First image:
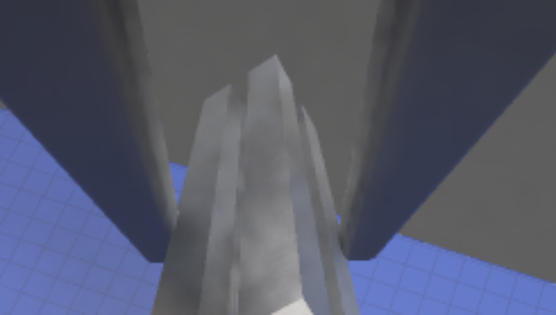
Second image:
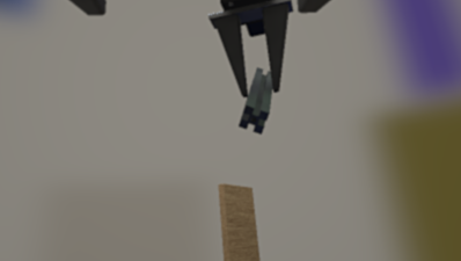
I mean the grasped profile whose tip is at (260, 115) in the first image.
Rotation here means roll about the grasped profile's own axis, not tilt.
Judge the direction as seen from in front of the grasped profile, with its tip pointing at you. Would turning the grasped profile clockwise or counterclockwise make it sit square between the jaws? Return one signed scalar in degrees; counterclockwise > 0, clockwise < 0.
30
